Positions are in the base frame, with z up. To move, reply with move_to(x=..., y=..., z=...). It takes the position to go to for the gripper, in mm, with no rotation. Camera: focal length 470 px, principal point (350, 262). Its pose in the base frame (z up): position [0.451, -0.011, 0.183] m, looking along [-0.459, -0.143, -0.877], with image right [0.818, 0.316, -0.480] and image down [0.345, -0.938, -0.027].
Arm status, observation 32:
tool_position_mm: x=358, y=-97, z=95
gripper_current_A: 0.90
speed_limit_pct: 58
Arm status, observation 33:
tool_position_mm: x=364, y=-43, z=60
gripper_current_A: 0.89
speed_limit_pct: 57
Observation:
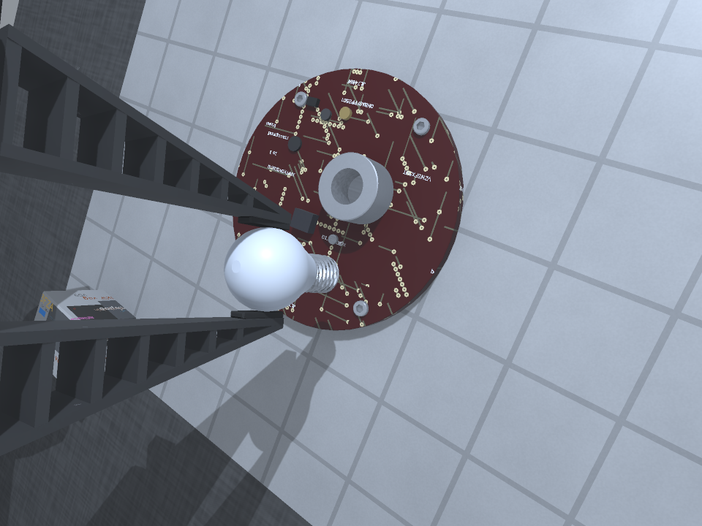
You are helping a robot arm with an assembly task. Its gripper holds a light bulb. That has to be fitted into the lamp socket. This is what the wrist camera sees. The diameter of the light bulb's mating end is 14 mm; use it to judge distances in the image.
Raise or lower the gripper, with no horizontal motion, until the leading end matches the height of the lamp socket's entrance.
move_to(x=364, y=-43, z=45)
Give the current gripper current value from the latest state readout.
0.89 A
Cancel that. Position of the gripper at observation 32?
x=358, y=-97, z=95
